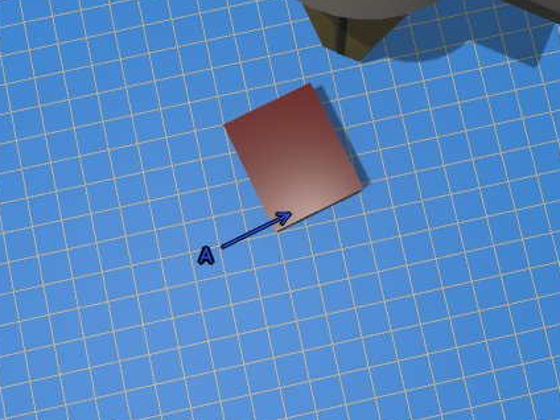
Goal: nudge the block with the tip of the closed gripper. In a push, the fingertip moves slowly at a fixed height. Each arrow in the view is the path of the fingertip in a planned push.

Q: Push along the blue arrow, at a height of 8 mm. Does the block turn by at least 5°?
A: Yes.
